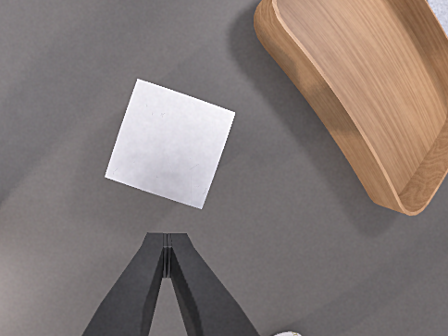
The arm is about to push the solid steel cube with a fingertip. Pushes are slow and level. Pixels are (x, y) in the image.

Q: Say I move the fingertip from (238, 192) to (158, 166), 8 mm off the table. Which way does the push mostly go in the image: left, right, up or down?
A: left

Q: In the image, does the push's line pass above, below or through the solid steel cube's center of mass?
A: Below it

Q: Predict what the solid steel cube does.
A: It slides, and turns clockwise by about 50° (seen from above).
